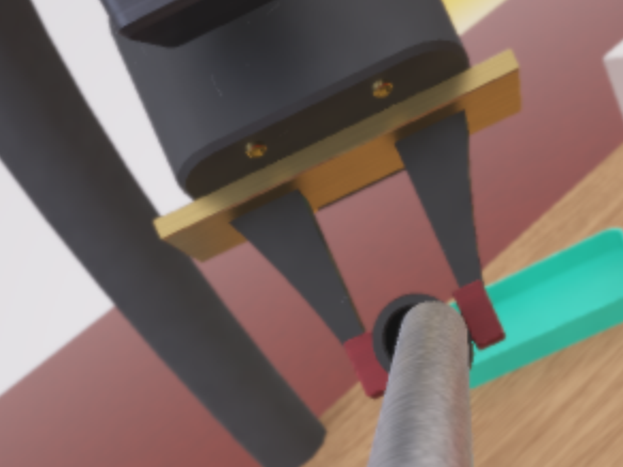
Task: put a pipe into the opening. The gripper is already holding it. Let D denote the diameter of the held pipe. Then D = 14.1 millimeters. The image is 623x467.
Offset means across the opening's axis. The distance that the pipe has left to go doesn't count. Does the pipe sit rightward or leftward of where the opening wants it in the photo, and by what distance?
Rightward, 4.4 mm
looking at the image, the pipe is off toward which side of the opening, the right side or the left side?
the right side
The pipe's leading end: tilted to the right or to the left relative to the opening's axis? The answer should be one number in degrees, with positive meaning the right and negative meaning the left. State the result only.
-2
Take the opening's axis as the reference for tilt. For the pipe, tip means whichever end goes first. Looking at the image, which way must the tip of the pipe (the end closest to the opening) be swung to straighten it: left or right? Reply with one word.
right
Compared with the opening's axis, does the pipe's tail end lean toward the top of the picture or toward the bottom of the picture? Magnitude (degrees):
down, 21°
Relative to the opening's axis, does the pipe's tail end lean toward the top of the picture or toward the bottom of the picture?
down
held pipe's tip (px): [433, 334]
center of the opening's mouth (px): [417, 338]
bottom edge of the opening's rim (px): [417, 371]
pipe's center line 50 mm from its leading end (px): [425, 429]
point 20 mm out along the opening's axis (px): [406, 330]
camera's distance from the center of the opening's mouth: 16.6 cm
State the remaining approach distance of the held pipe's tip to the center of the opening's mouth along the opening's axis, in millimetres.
Hard to tell from nearly end-on: about 0 to 15 mm. A look from the side would settle it.
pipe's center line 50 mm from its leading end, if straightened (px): [406, 302]
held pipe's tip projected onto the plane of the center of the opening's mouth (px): [436, 337]
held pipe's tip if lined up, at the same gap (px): [413, 335]
